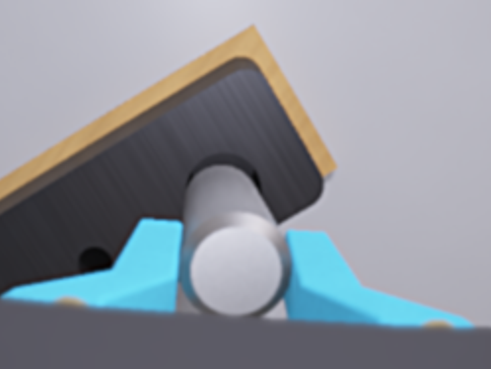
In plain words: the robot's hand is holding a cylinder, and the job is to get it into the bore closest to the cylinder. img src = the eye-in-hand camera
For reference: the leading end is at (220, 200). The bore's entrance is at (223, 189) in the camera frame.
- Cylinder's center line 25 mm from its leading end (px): (224, 218)
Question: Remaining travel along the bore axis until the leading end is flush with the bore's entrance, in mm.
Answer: Hard to tell when looking along the axis: probably 0 to 21 mm. A side view would settle it.
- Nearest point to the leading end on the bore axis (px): (224, 199)
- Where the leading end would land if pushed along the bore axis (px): (220, 190)
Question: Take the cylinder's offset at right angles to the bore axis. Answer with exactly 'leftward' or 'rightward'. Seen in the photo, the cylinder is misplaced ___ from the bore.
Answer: leftward
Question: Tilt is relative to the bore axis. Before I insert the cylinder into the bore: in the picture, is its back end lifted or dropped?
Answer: Lifted
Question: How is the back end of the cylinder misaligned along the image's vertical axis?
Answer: Tilted up
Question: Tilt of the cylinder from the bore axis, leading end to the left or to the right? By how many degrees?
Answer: 1° left
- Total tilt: 8°
